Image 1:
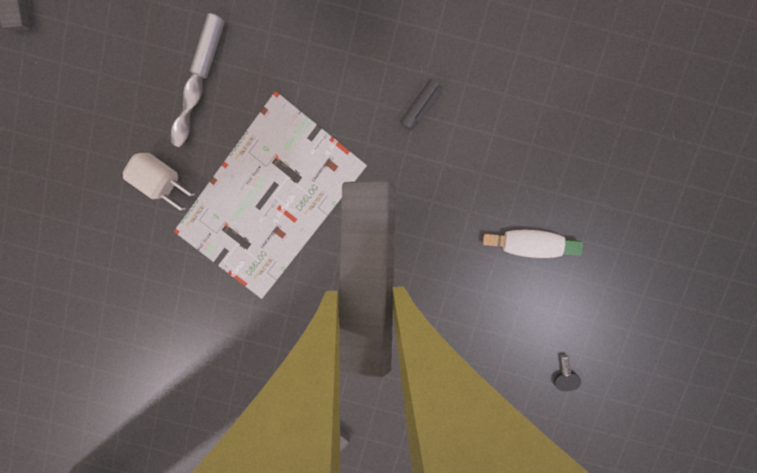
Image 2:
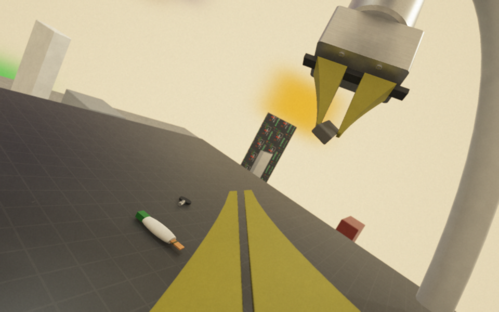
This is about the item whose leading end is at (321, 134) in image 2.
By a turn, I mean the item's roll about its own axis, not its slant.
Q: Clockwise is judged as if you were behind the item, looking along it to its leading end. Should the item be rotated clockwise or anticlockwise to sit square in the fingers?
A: Clockwise

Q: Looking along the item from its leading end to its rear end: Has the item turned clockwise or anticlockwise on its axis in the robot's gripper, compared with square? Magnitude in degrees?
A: Clockwise, 23.0°

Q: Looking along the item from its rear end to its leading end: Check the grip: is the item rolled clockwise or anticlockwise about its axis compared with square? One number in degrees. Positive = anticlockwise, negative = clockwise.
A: 23.0

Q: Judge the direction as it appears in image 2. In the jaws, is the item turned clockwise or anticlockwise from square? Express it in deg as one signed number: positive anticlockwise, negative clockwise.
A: -23.0
